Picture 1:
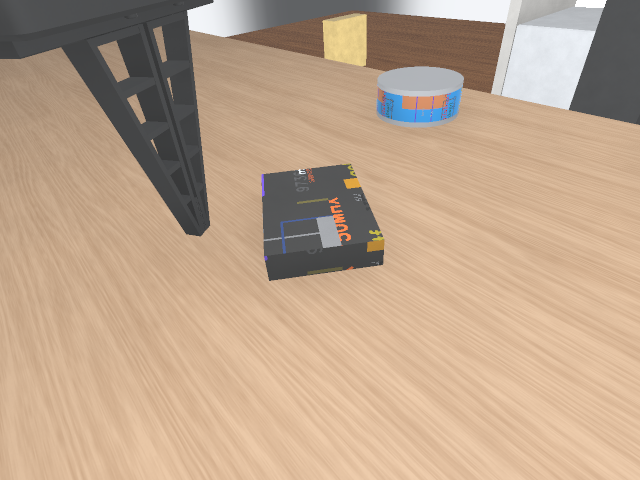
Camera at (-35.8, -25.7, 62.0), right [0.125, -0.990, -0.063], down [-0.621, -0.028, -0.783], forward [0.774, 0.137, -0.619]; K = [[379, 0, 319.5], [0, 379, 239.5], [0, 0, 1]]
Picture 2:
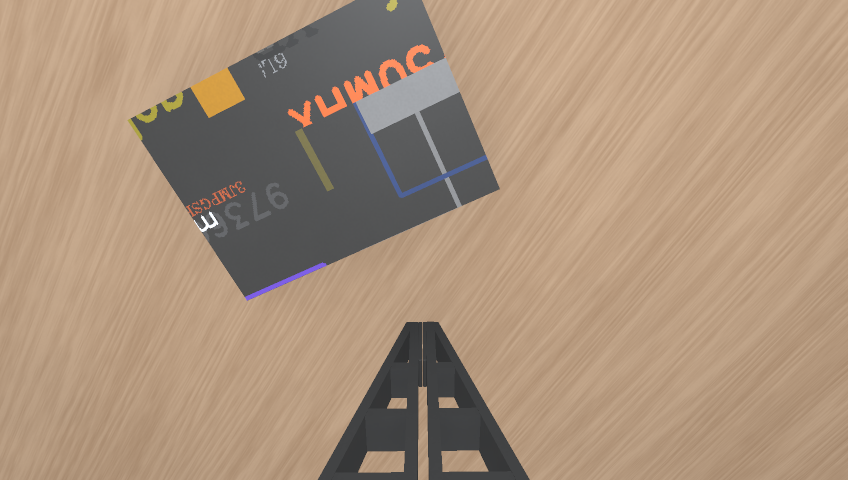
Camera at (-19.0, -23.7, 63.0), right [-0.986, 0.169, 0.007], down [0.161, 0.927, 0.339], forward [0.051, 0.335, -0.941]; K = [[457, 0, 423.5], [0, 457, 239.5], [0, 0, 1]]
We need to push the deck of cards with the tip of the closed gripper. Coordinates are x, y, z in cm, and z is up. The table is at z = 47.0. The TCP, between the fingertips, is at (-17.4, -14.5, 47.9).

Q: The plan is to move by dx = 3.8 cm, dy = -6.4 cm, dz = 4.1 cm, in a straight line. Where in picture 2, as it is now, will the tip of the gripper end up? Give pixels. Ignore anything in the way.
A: (231, 225)

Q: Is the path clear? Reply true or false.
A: true
